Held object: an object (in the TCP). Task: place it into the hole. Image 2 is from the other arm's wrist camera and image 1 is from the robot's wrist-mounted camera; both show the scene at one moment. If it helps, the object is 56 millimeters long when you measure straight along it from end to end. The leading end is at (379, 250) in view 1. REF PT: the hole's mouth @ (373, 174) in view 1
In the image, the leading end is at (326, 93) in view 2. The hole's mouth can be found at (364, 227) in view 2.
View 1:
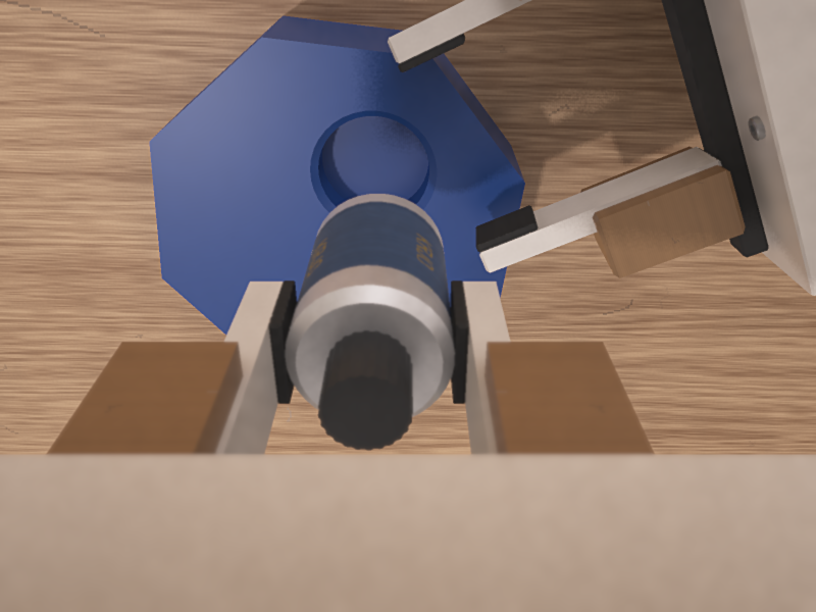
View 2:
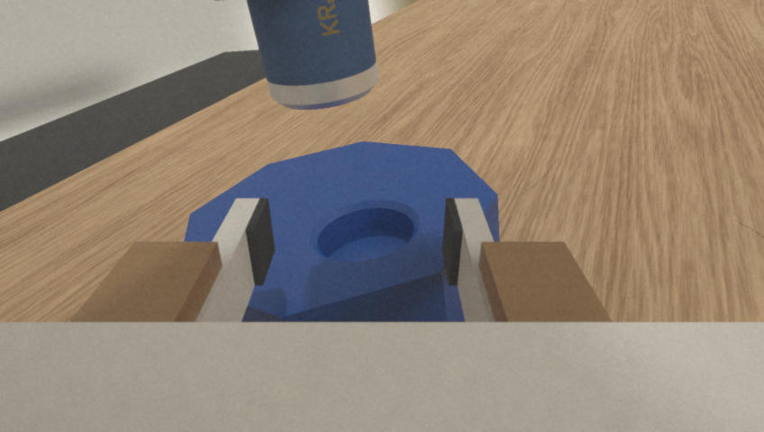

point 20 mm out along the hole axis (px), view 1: (369, 203)
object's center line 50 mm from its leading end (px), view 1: (367, 390)
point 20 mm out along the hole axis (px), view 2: (352, 169)
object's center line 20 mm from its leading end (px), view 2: (310, 11)
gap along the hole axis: 43.8 mm
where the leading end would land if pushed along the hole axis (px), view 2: (357, 233)
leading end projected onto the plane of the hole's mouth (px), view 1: (386, 176)
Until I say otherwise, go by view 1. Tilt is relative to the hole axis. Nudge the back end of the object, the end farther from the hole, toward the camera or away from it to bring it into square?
Away from it
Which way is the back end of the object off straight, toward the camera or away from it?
Toward the camera, by 2°.
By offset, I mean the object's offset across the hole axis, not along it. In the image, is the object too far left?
No
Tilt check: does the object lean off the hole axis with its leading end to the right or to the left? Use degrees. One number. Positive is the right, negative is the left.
0
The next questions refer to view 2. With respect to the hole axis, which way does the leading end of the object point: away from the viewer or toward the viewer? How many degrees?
away, 1°
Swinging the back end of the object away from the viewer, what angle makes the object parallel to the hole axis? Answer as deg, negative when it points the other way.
1
